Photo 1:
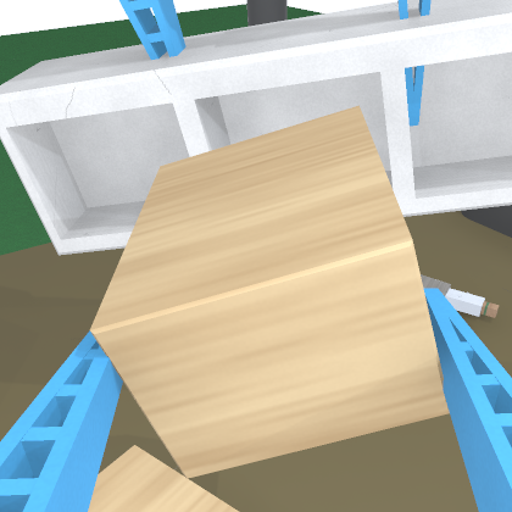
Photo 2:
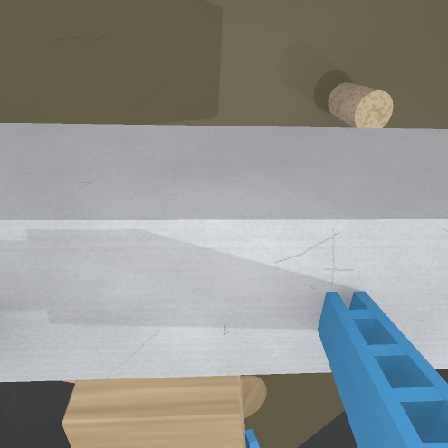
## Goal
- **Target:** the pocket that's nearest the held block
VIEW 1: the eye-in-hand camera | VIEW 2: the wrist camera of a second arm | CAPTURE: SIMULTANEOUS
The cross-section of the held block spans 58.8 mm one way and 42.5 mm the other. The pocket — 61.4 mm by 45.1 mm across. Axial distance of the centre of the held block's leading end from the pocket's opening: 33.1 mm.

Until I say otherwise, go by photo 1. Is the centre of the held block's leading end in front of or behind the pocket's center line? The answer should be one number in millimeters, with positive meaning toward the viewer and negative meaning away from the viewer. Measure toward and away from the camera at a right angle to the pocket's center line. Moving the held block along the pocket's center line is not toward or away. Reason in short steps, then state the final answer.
Photo 1: leading end at (281, 202), pocket at (298, 152)
Photo 2: leading end at (156, 367), pocket at (161, 300)
Let g be the gap along the axis, d the offset away from photo 1's camera, and s the offset to the right in photo 1
s ≈ -0.8 mm
In photo 1 it looks 15.4 mm out along the axis: 0.4 g + 0.92 d = 15.4
In photo 2 it looks 24.1 mm out along the axis: 0.77 g - 0.58 d - 0.28 s = 24.1
Solving: g = 32.9 mm, d = 2.5 mm
So: -2.5
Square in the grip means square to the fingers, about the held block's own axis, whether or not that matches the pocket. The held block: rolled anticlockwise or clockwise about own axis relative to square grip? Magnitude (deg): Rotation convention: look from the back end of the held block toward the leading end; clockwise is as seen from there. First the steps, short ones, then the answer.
Across its leading end, its midline runs from (192, 228) to (374, 175)
Square in the fingers, that would run from (184, 202) to (376, 201)
So it's rolled about 17° anticlockwise
So: Anticlockwise, 17 degrees
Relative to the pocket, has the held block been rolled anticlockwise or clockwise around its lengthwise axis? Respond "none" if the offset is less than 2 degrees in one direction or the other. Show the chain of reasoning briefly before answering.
Across its leading end, its midline runs from (192, 228) to (374, 175)
Matched to the pocket, that would run from (188, 219) to (375, 184)
So it's rolled about 6° anticlockwise
So: Anticlockwise
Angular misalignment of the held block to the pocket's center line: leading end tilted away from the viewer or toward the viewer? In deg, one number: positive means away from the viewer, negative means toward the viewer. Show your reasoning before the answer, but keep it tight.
Leading end at (281, 202)
50 mm back along its center line: (283, 292)
If it were straight, that would be at (253, 299)
The difference has a component of 13.4 px toward the viewer
At about 3.42 px/mm, that's 13.4 / 3.42 = 3.9 mm
Its back end leans asin(3.9 / 50) = 4° that way, so its leading end points away from the viewer
So: +4
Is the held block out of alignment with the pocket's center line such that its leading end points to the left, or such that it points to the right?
Left
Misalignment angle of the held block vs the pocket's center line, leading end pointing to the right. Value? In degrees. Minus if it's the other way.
-7
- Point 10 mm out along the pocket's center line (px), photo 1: (294, 164)
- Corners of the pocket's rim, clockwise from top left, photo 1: (194, 99), (380, 71), (394, 201), (229, 220)
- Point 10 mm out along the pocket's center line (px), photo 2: (161, 323)
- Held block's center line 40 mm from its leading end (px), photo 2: (171, 436)
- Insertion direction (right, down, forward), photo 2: [0.04, -0.87, -0.49]
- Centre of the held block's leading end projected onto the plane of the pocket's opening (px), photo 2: (156, 296)
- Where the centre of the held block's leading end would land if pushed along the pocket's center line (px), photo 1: (294, 158)
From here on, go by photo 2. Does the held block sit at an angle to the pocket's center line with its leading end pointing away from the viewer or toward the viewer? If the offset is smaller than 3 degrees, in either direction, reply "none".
none
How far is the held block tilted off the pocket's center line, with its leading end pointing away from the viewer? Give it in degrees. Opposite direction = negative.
+1
